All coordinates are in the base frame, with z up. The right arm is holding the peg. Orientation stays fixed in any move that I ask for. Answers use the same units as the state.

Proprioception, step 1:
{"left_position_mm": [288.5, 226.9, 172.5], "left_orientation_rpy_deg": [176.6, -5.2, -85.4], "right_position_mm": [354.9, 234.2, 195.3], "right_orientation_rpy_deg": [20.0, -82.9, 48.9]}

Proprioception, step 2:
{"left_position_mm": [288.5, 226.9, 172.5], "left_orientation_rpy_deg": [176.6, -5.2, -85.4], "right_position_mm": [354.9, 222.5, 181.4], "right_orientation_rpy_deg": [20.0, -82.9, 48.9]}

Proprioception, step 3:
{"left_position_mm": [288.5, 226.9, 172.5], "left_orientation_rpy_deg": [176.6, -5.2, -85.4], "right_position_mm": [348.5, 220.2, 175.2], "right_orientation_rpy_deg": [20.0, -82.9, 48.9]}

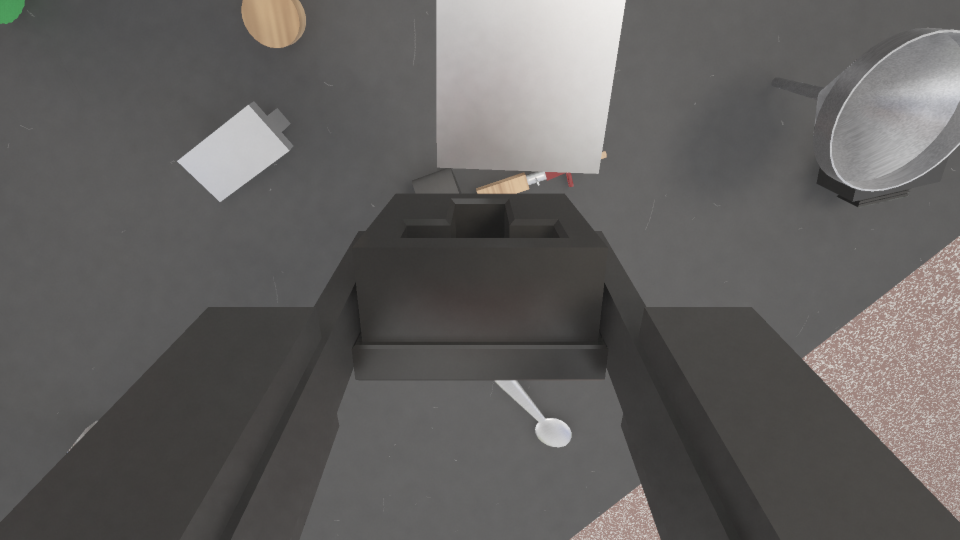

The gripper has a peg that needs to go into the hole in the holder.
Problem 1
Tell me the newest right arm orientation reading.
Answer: [20.0, -82.9, 48.9]

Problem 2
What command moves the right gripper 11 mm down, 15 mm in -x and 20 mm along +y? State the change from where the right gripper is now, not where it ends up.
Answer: [-15.0, 20.0, -11.0]
